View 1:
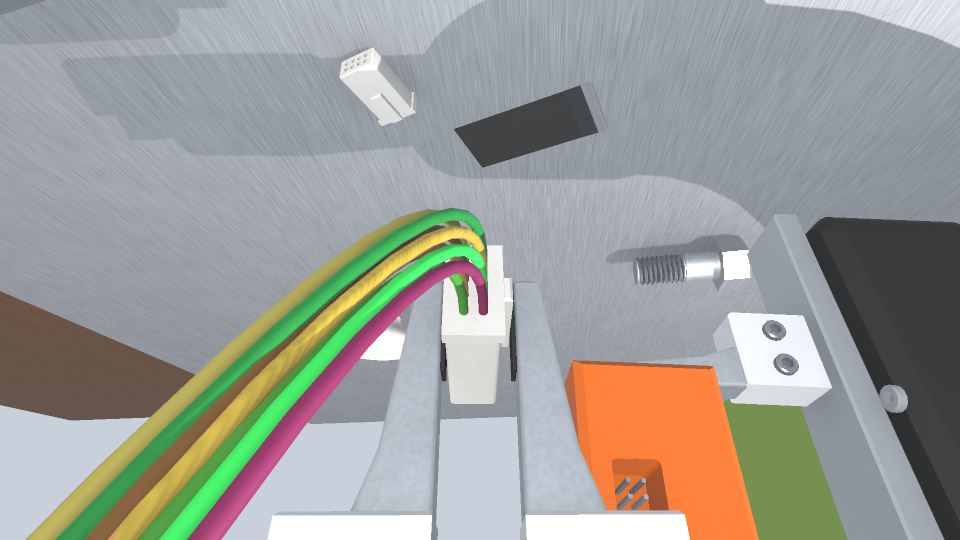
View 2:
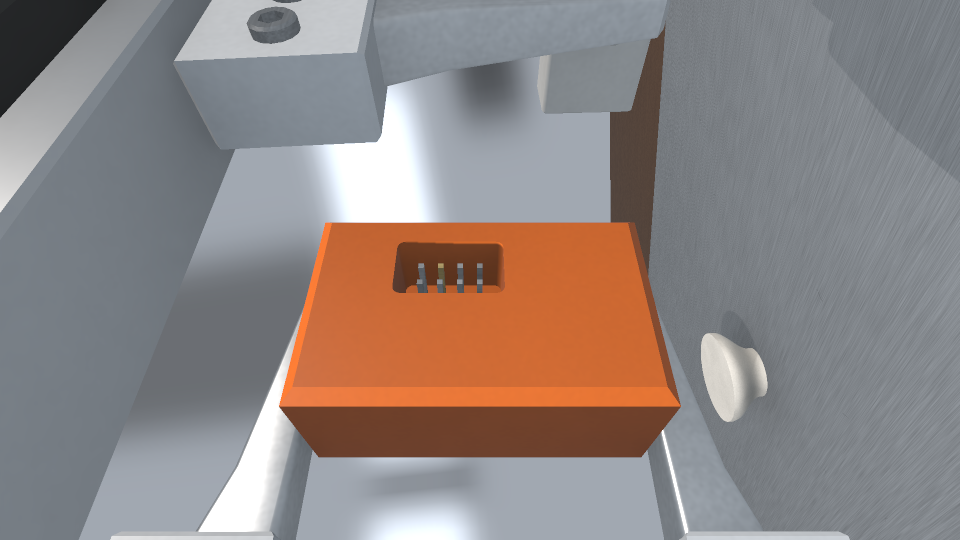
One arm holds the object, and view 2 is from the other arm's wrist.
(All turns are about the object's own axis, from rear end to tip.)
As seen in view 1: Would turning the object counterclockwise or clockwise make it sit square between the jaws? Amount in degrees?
0 degrees
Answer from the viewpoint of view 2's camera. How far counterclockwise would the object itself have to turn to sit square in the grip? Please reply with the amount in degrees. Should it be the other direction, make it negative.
0
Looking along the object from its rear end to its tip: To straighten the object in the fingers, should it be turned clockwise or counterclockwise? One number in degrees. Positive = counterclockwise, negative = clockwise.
0
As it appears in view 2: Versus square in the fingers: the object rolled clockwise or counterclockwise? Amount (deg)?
0 degrees
